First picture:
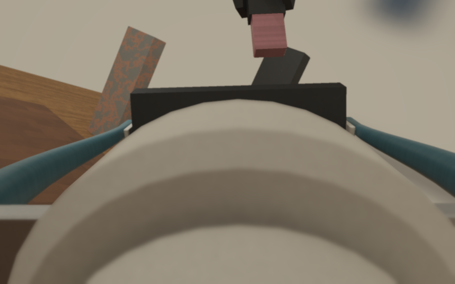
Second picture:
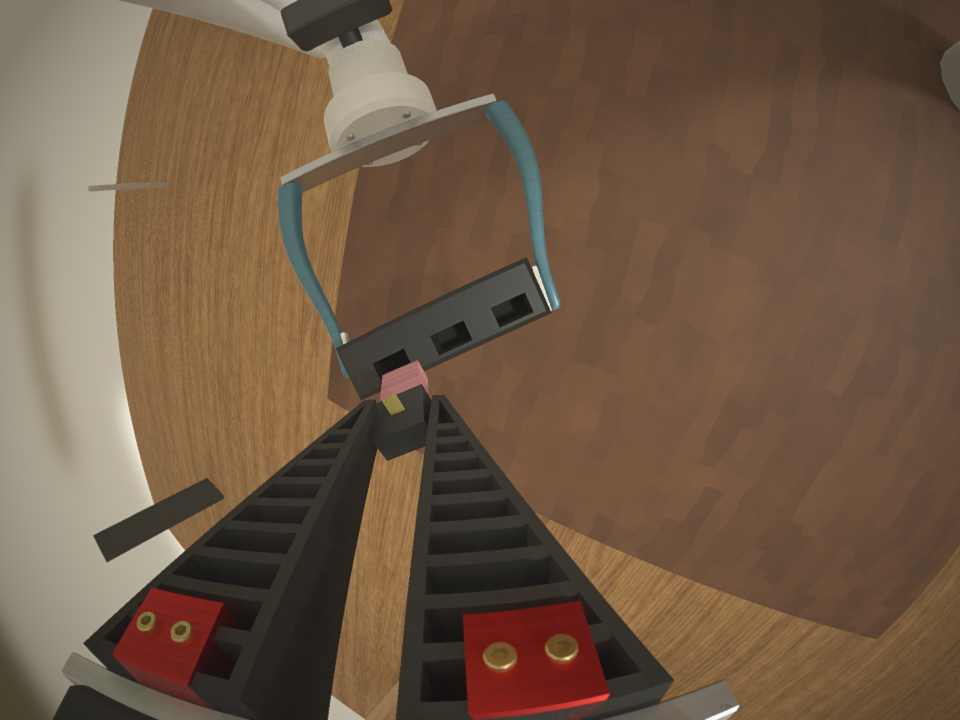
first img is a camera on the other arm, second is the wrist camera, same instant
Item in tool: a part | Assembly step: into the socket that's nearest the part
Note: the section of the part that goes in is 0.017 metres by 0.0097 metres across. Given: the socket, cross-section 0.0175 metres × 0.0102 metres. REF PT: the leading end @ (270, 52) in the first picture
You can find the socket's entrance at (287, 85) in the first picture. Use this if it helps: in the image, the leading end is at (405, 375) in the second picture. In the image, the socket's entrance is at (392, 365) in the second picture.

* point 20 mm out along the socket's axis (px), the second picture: (382, 373)
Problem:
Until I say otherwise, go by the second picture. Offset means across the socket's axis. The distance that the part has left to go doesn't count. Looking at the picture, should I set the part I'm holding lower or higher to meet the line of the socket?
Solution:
higher
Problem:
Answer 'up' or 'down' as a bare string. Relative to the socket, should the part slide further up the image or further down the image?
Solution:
up
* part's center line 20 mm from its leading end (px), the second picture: (404, 401)
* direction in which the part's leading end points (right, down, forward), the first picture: [0.06, 0.96, -0.27]
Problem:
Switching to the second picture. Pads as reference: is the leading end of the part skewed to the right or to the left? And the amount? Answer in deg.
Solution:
left, 4°
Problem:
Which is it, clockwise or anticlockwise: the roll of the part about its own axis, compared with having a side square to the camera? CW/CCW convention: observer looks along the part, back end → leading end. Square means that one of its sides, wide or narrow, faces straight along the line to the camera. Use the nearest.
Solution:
anticlockwise
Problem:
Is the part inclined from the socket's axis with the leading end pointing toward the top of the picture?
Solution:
yes
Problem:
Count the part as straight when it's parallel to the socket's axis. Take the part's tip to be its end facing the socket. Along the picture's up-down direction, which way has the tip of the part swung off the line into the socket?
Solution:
Upward
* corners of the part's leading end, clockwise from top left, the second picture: (383, 374), (417, 360), (426, 376), (393, 390)
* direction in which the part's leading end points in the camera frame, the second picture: [-0.15, -0.48, 0.86]
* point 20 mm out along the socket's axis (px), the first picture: (287, 46)
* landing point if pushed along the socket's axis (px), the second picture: (412, 368)
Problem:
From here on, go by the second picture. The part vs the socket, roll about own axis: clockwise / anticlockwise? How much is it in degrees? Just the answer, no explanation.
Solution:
clockwise, 2°
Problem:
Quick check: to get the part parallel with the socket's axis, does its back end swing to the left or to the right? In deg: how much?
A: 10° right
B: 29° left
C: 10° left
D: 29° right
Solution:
C
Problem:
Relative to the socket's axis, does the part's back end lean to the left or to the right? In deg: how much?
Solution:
right, 10°
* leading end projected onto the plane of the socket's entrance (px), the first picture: (270, 85)
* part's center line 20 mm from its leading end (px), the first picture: (266, 20)
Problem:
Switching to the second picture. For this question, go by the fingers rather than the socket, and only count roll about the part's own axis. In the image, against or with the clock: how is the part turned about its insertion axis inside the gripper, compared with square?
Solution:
against the clock
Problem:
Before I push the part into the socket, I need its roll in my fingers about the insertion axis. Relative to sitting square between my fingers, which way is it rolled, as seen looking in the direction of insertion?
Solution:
Counterclockwise
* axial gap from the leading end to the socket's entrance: 17.7 mm
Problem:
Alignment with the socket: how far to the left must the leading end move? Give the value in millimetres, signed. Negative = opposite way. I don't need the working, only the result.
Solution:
9.7
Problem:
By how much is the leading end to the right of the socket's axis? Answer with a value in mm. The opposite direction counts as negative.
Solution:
9.7
